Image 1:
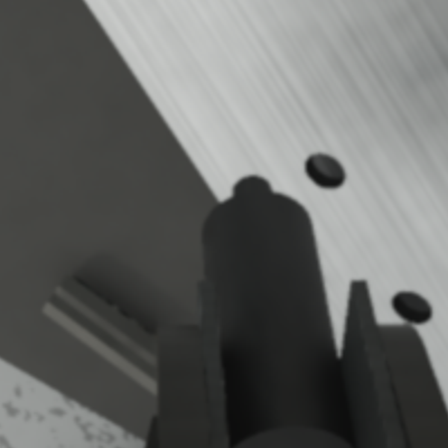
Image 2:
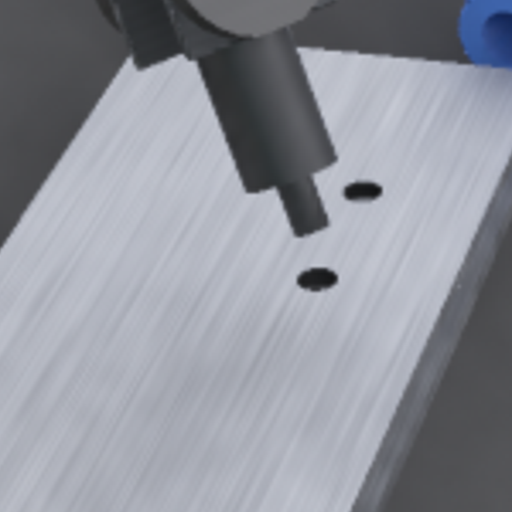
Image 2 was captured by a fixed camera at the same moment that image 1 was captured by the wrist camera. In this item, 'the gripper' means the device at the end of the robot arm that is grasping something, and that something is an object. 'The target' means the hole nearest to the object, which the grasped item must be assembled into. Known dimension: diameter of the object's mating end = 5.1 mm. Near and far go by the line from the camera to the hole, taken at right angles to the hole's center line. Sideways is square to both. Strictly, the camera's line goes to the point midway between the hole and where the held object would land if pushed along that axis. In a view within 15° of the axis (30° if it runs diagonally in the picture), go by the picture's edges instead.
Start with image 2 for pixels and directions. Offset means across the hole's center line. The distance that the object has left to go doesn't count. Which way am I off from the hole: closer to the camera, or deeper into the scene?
Closer to the camera.
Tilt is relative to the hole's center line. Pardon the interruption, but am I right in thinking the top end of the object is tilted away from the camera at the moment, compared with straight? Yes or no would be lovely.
Yes
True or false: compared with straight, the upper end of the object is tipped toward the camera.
False
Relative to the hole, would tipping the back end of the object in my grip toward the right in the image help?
Yes
